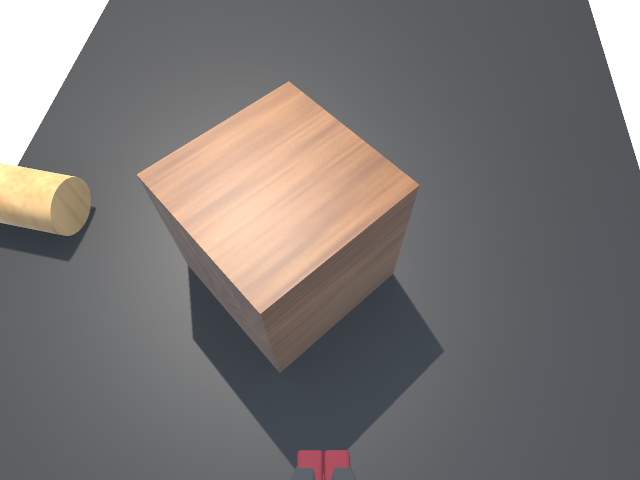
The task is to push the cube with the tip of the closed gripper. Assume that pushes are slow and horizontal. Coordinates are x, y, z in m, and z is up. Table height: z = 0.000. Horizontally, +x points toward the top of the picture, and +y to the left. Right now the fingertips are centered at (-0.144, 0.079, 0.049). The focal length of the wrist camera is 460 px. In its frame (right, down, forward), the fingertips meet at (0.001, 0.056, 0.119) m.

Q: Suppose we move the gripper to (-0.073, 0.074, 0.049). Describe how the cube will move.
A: It slides, and turns counterclockwise by about 15° (seen from above).

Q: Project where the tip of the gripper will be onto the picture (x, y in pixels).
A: (337, 224)

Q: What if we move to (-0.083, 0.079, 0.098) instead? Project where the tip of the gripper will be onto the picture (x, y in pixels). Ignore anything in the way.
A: (322, 152)

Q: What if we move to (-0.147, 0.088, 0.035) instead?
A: (291, 474)
